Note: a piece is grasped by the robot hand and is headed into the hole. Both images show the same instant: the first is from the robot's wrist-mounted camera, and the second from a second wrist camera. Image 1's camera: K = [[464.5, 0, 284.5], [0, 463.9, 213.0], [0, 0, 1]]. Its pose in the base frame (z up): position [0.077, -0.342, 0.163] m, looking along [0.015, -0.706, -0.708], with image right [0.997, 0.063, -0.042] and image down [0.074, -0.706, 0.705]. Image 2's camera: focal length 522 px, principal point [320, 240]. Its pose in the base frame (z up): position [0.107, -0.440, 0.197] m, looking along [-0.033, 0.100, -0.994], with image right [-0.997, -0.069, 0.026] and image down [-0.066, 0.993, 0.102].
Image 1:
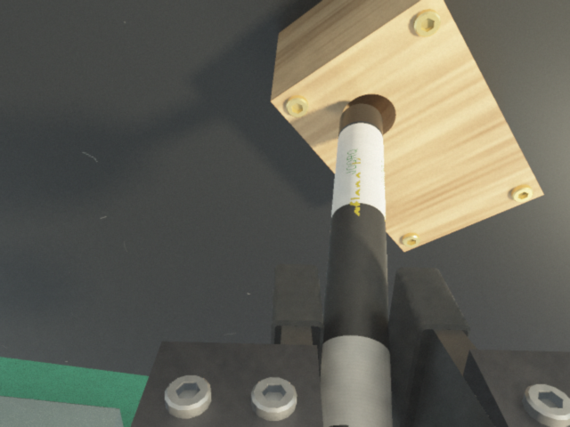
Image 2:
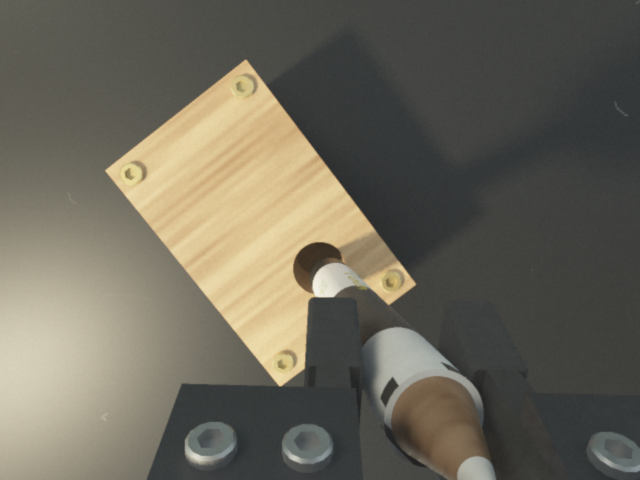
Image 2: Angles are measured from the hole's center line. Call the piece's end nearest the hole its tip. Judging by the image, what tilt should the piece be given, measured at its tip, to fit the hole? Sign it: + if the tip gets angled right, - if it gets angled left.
5°

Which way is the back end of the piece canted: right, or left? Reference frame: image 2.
It's canted right.

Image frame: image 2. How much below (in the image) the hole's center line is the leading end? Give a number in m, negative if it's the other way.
+0.0020

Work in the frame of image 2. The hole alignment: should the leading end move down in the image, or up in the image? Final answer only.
up
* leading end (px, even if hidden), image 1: [360, 120]
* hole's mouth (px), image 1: [368, 117]
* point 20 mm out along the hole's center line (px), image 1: [375, 160]
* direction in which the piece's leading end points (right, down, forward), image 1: [0.13, -0.69, 0.71]
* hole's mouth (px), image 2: [319, 268]
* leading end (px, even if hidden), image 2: [329, 277]
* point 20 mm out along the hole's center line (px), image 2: [321, 280]
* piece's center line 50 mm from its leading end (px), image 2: [364, 325]
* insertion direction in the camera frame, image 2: [-0.03, -0.10, 0.99]
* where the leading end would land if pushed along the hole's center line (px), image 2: [329, 275]
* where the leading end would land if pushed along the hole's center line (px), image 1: [359, 111]

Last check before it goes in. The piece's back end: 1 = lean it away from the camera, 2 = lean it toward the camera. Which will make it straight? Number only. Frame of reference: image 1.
1
